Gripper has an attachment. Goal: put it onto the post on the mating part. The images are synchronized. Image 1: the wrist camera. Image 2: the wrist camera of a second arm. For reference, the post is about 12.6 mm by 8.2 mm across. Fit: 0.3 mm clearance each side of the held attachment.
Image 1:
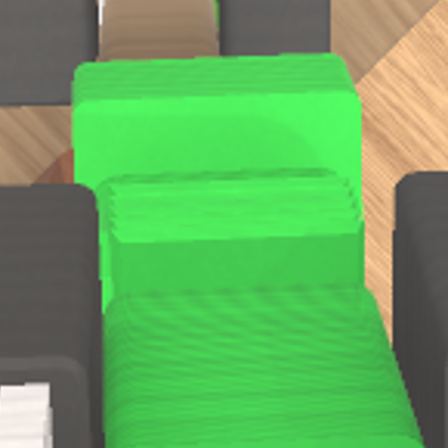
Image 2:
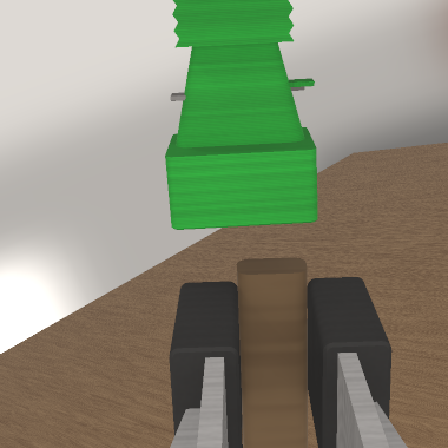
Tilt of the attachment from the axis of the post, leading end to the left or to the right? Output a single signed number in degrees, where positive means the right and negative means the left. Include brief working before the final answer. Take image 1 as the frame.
Leading end at (212,164)
50 mm back along its center line: (251,397)
If it were straight, that would be at (233,398)
The difference has a component of 17.3 px to the right
At about 14.78 px/mm, that's 17.3 / 14.78 = 1.2 mm
Its tail end leans asin(1.2 / 50) = 1° that way, so its leading end points to the left
Final answer: -1
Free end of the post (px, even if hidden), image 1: (160,129)
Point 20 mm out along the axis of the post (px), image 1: (162,199)
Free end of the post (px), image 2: (271,265)
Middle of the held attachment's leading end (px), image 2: (244,209)
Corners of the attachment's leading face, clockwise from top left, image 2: (178,198), (308,191), (318,222), (171,230)
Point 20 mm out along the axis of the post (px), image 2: (269,155)
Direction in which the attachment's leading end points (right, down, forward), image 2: [0.05, 0.93, 0.36]
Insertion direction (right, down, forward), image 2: [0.02, 0.93, 0.36]
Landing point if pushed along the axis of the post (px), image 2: (246,266)
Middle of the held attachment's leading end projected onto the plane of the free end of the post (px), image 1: (209,128)

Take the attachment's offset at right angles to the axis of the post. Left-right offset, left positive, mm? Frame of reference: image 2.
4.6 mm

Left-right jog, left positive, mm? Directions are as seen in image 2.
-4.6 mm

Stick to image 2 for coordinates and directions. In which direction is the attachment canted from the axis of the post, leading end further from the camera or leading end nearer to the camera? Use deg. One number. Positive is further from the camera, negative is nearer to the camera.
0
